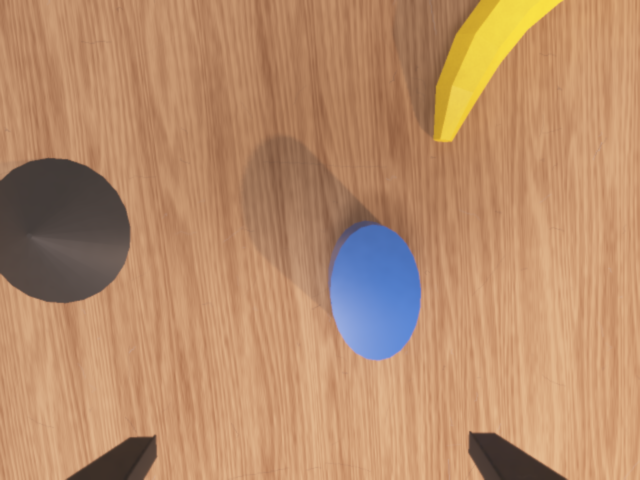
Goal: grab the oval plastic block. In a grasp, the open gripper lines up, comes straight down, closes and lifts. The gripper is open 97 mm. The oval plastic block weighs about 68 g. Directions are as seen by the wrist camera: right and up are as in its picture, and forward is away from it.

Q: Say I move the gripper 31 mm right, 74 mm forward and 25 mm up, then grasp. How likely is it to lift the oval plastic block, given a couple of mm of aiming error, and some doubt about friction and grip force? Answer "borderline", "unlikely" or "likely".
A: unlikely

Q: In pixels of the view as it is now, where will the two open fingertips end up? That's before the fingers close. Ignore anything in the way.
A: [279, 321] and [480, 320]

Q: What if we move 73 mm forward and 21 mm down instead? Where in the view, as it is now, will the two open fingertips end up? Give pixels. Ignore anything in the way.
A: [214, 418] and [416, 416]

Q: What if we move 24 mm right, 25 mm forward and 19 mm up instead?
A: [248, 360] and [510, 358]

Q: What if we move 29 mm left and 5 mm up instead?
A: [62, 429] and [374, 426]

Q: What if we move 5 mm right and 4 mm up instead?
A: [173, 433] and [484, 429]

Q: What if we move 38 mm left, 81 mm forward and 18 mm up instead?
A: [141, 331] and [337, 330]

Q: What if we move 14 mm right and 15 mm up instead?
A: [201, 396] and [512, 393]

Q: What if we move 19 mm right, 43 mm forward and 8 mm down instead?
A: [242, 416] and [479, 413]

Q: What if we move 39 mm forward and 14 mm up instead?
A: [192, 364] and [435, 361]
